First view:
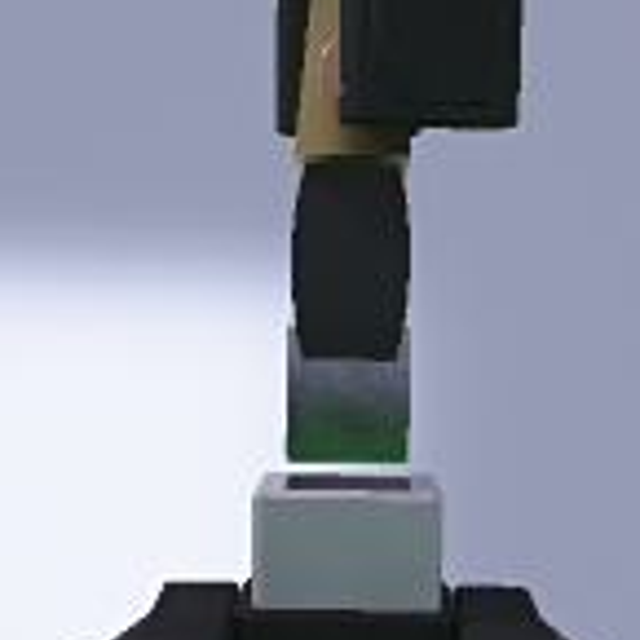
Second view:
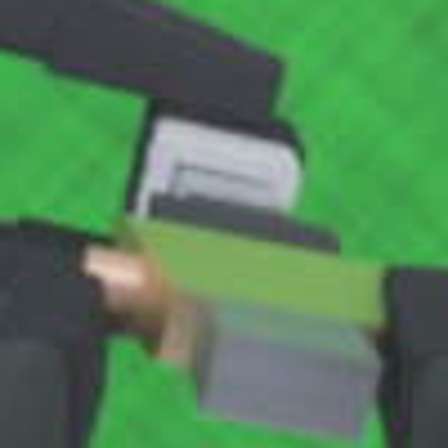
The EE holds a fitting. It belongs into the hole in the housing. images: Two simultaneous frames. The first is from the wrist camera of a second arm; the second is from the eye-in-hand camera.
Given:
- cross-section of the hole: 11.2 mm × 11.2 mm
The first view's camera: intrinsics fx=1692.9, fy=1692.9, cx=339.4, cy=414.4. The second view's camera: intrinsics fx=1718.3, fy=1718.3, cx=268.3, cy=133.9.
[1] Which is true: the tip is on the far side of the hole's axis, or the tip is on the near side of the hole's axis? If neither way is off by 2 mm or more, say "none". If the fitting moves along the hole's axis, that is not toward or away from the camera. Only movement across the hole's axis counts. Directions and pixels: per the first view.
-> none
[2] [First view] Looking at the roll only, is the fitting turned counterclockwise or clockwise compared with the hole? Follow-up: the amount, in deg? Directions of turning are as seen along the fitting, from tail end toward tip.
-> 0°
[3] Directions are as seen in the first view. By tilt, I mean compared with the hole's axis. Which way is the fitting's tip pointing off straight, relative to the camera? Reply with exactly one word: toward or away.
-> toward
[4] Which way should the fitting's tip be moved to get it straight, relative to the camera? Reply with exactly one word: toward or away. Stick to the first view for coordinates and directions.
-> away
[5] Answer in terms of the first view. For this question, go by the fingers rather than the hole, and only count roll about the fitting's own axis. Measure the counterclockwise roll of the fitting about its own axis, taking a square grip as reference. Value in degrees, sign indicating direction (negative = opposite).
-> -11
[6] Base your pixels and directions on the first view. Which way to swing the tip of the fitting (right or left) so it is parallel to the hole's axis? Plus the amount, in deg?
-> 0°
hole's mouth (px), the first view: (348, 482)
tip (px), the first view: (346, 462)
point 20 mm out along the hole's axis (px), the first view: (352, 261)
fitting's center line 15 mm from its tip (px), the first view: (349, 297)
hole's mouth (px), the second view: (213, 221)
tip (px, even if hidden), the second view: (214, 223)
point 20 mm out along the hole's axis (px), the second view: (218, 265)
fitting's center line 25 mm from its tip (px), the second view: (243, 286)
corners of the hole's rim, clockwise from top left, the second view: (175, 161), (274, 184), (249, 279), (152, 257)
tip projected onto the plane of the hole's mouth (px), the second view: (214, 219)
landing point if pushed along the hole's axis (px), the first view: (346, 482)
